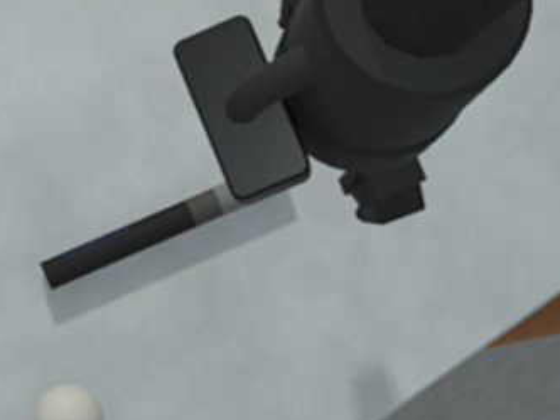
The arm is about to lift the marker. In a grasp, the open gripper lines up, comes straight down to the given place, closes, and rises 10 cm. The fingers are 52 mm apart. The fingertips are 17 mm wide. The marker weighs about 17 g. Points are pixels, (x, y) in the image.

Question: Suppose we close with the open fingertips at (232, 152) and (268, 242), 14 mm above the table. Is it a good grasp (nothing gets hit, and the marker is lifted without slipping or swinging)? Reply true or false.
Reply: false
